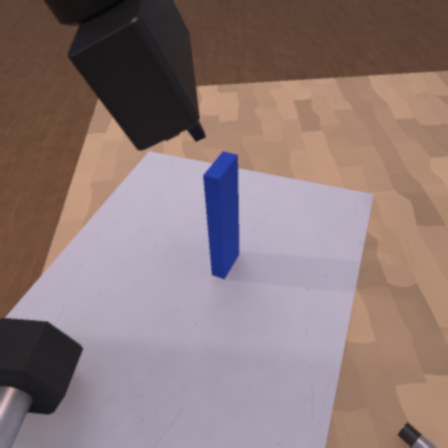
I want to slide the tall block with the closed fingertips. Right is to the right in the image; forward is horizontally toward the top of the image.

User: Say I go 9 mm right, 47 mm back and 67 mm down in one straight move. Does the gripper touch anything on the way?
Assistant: Yes
